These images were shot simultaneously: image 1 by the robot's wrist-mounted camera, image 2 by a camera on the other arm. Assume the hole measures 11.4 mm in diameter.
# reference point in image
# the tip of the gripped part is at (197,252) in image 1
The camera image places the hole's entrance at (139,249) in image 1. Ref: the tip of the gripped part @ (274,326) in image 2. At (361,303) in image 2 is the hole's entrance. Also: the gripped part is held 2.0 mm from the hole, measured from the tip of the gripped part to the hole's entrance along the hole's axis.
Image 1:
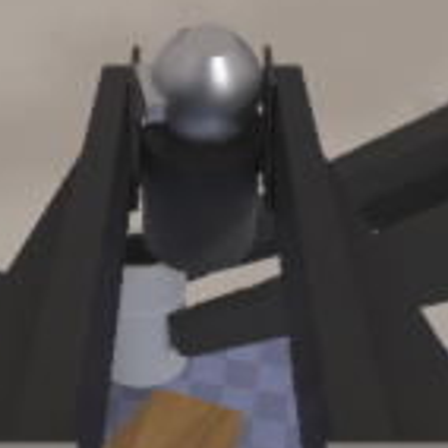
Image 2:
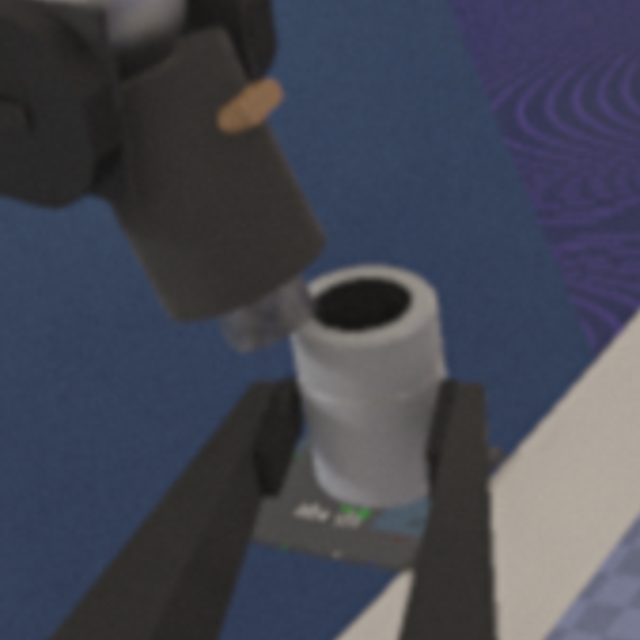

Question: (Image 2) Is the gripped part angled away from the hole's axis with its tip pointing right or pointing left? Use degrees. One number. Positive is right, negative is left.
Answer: 18
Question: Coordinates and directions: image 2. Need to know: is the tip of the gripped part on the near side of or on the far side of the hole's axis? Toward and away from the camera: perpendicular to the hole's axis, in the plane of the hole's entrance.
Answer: near side
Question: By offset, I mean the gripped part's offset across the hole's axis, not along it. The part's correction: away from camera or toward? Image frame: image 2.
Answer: Away from the camera.
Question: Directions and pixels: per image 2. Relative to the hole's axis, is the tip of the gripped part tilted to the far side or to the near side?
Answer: near side
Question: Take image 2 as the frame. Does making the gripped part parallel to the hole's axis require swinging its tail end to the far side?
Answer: no
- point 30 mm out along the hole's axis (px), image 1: (135,93)
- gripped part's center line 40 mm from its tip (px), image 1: (206,86)
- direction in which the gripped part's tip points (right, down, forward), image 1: [-0.04, 0.72, 0.69]
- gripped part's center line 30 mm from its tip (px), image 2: (146,80)
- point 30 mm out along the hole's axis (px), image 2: (327,58)
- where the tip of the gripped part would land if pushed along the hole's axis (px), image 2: (277,341)
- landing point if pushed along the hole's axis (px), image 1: (197,262)
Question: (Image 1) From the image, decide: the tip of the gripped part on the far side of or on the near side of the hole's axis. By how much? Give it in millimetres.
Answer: near side, 5 mm
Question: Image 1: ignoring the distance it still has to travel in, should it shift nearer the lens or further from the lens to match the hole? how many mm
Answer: further from the lens, 5 mm
